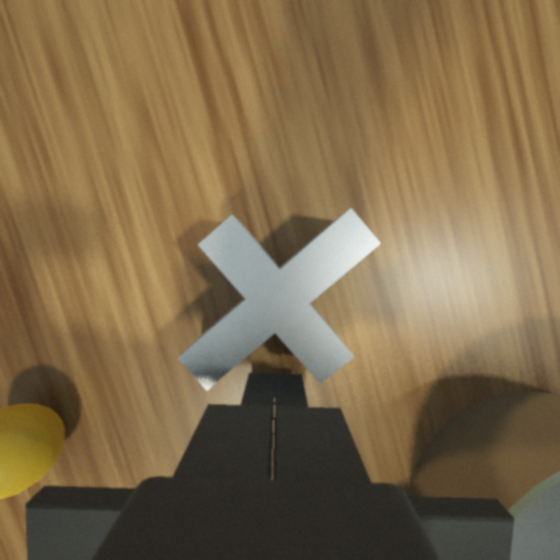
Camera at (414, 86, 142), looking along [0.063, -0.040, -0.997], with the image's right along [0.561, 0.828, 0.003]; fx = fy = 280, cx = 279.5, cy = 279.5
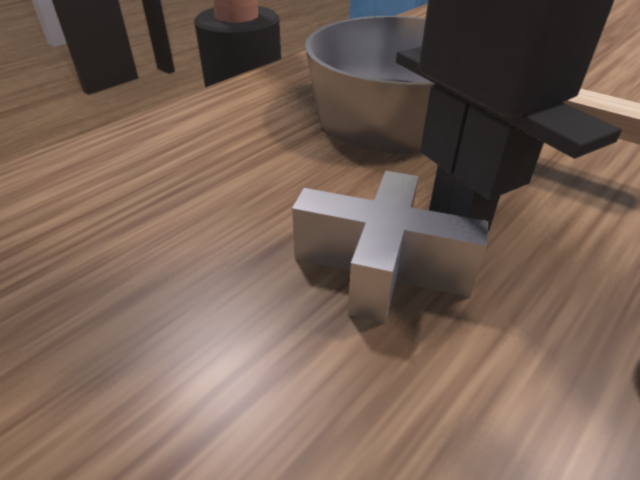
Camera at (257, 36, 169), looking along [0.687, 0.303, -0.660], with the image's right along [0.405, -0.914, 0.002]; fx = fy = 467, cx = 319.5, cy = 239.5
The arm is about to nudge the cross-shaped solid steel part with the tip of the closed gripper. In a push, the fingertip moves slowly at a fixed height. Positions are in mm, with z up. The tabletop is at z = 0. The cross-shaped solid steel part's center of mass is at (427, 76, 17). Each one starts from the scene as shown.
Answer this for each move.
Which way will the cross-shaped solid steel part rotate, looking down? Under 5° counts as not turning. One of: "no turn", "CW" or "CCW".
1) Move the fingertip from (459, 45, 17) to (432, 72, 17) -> no turn
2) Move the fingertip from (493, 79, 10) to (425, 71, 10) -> CW
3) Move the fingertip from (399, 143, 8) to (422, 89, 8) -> CW
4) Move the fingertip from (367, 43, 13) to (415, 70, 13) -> CW
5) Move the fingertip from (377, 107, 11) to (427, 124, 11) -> CW
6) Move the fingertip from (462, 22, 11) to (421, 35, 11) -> CW
